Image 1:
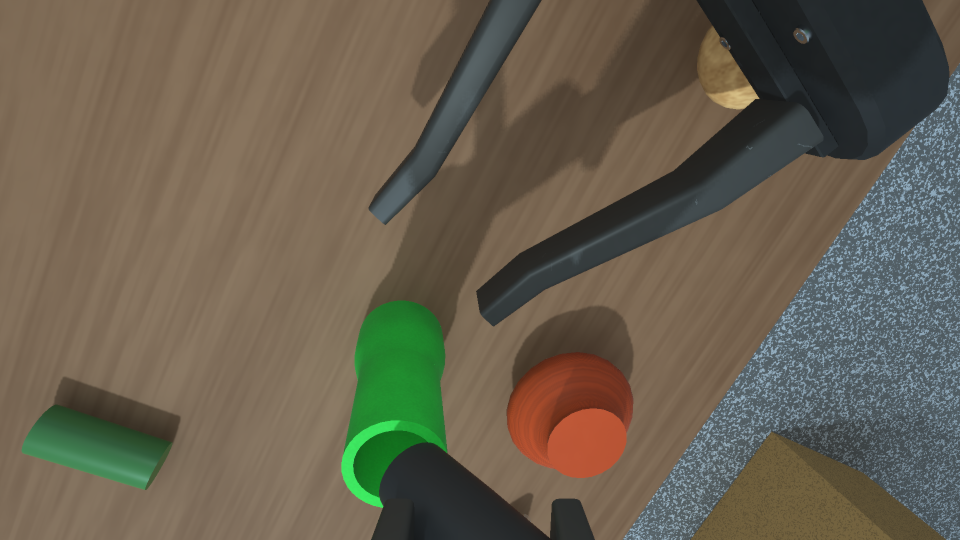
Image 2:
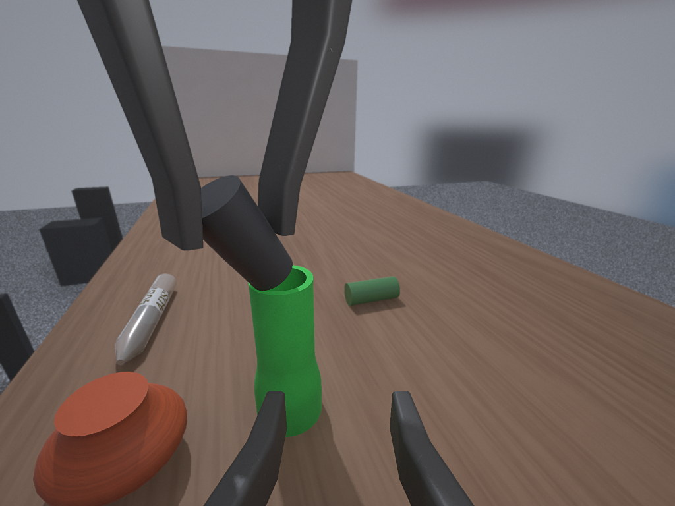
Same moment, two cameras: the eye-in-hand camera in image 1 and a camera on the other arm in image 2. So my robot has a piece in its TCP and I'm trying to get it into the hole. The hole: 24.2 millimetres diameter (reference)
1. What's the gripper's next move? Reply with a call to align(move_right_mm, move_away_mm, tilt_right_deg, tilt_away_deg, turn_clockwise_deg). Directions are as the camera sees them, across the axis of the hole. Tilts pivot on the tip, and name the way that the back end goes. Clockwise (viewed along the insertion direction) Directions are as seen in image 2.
align(4.1, 3.1, 26, 18, 0)

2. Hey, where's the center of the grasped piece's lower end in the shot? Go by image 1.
[413, 477]

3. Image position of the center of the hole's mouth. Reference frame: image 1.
[395, 465]

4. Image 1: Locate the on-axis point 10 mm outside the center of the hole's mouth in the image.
[394, 490]

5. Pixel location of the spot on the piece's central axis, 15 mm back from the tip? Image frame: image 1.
[443, 509]

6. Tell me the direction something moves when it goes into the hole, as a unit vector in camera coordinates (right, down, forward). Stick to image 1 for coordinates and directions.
[-0.13, -0.31, 0.94]

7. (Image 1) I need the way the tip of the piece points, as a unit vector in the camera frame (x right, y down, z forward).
[-0.62, -0.28, 0.73]

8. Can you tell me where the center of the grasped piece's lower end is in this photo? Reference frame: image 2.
[271, 271]

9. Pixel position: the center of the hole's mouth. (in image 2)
[281, 278]

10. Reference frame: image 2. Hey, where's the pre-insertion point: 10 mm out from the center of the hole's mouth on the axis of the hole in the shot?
[280, 259]

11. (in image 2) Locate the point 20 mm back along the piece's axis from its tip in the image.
[247, 242]

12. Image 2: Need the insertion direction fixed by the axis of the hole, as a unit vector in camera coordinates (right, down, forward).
[-0.01, 0.92, 0.40]

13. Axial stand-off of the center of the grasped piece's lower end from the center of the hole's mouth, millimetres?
5.7 mm

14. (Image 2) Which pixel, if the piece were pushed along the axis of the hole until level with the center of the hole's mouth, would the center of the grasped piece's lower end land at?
[272, 282]

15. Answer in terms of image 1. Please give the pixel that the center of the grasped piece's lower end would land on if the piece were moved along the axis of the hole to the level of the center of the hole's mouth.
[413, 463]

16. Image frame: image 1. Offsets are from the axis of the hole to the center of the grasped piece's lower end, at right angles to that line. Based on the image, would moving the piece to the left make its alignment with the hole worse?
No
